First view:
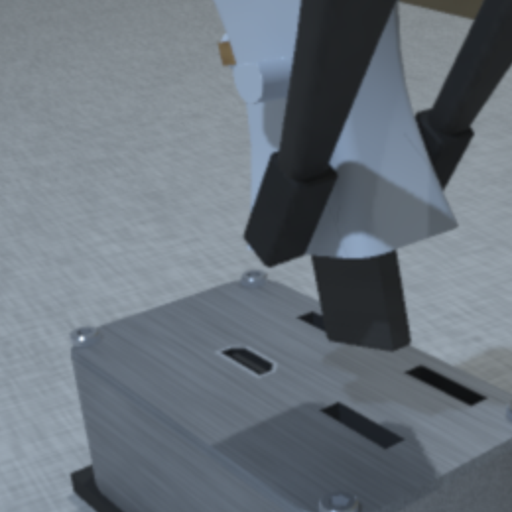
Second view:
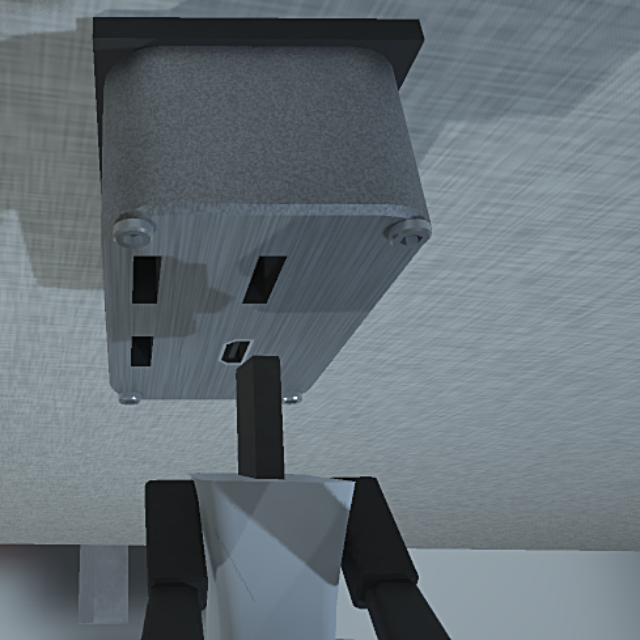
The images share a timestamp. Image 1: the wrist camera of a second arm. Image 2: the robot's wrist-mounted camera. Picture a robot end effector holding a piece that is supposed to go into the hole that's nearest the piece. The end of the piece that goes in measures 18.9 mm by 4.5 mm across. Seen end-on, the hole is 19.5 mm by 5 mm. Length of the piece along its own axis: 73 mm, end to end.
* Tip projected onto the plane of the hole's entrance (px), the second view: (248, 282)
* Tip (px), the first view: (368, 342)
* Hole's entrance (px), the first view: (361, 424)
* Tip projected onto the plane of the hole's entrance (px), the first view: (371, 418)
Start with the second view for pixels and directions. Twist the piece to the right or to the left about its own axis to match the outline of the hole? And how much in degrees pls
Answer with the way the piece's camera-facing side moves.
1 degree right
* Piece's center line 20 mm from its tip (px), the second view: (259, 479)
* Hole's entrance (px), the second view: (263, 281)
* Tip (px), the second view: (256, 362)
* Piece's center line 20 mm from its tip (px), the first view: (349, 234)
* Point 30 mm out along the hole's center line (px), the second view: (279, 440)
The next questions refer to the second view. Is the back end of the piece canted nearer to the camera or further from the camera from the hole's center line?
Further
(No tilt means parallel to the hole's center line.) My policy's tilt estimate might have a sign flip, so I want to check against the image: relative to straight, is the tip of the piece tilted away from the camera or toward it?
The tip is tilted toward the camera.
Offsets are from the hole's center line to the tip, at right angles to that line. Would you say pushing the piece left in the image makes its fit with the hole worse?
Yes
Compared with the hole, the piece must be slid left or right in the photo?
Right
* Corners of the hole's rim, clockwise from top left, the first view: (318, 410), (338, 401), (405, 439), (385, 449)
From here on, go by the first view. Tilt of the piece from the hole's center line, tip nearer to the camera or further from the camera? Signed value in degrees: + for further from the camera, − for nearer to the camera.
-11
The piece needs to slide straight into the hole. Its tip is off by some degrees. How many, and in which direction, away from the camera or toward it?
11 degrees, toward the camera.
